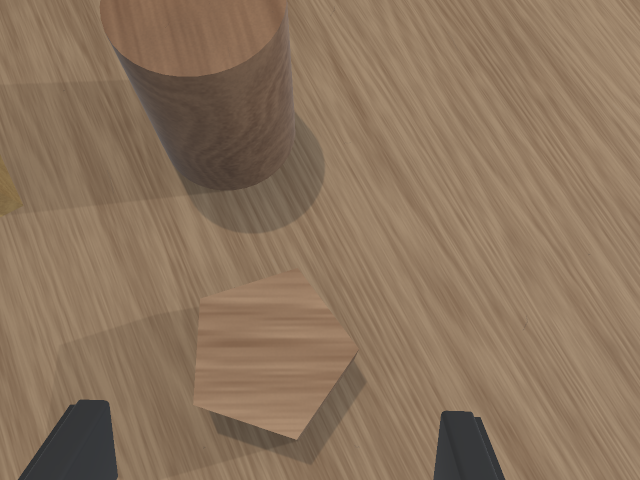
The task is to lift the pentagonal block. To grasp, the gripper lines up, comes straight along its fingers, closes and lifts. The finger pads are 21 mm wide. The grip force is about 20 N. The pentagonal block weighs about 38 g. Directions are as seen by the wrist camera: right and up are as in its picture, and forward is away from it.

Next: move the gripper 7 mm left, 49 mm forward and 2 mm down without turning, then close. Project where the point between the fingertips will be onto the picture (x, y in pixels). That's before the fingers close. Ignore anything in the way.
(264, 396)

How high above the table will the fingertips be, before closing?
29 mm

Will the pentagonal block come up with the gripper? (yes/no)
no
